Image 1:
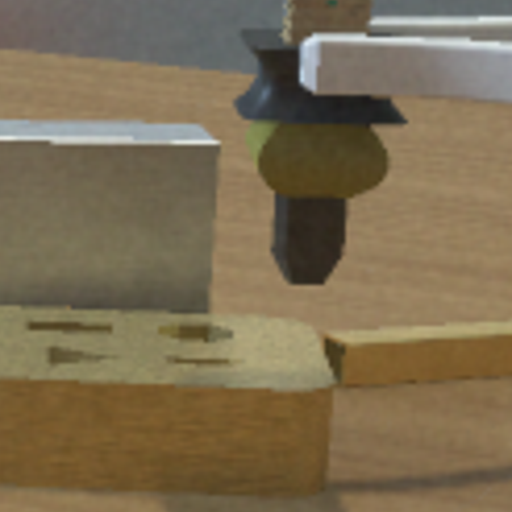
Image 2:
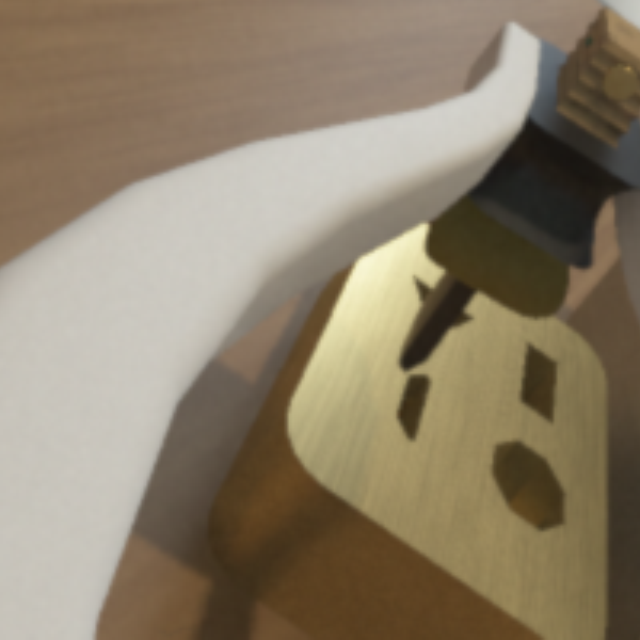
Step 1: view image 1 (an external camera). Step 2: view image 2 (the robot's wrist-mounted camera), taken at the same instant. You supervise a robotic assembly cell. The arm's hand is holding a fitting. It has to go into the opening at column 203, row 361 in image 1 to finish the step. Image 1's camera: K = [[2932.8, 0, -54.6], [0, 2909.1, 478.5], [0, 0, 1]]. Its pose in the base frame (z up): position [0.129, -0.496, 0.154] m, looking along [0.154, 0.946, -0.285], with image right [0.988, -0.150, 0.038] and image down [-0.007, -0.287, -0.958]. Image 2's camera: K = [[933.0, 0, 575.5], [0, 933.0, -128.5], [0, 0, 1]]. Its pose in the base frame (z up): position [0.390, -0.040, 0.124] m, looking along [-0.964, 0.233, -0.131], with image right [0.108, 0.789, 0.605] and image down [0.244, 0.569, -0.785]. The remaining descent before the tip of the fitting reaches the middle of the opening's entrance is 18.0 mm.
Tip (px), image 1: (305, 284)
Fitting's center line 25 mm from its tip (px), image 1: (316, 151)
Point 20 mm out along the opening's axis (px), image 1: (210, 258)
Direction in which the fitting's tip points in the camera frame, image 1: [-0.03, 0.94, 0.33]
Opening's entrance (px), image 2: (413, 401)
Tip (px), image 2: (404, 354)
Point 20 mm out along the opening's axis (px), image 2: (485, 312)
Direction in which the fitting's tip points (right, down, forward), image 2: [-0.57, 0.81, 0.13]
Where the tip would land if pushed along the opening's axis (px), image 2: (332, 444)
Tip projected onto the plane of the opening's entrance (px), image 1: (298, 379)
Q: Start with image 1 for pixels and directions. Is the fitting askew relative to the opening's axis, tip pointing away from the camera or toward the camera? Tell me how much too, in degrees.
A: Away, 3°
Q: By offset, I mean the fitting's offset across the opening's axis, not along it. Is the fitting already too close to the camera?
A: Yes
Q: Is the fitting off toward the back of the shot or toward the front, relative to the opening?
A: Toward the front
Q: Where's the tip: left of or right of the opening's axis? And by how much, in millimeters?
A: Right, 17.8 mm
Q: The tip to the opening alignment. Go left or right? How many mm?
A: Left, 17.8 mm
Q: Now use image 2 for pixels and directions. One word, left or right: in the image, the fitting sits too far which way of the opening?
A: left
